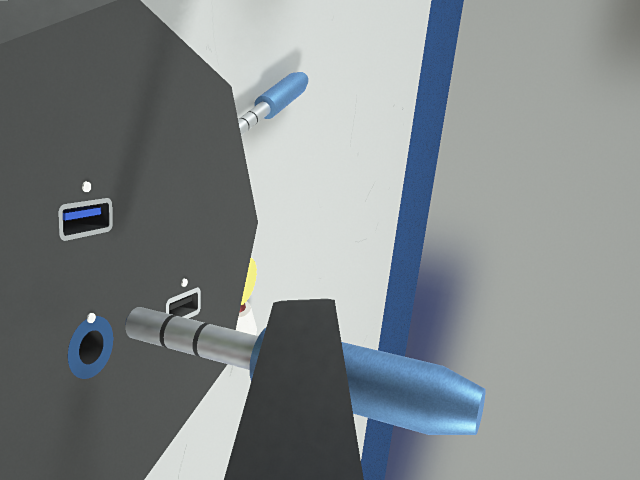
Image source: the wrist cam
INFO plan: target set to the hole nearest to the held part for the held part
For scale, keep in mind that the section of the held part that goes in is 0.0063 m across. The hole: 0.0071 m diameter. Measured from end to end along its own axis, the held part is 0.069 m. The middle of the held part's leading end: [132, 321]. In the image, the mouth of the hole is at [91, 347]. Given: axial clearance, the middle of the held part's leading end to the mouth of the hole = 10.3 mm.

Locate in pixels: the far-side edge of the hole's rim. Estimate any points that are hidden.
[102, 349]
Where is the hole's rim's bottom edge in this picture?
[86, 364]
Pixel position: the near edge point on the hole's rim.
[79, 345]
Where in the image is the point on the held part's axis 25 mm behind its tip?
[241, 349]
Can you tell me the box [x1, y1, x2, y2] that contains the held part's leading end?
[125, 310, 139, 332]
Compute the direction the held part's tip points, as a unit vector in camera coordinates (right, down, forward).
[-0.91, -0.16, 0.38]
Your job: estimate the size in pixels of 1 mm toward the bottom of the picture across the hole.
5.0
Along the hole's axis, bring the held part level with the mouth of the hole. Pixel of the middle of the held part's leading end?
[92, 313]
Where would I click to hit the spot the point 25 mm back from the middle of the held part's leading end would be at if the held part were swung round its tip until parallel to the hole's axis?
[242, 342]
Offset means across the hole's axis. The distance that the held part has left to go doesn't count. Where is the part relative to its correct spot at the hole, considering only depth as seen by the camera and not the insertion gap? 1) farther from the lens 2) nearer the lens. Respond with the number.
2
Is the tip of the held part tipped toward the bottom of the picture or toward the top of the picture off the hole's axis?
up
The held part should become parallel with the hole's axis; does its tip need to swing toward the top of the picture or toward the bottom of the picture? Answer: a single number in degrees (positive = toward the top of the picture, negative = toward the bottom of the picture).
-2.8
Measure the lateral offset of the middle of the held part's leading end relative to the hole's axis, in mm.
7
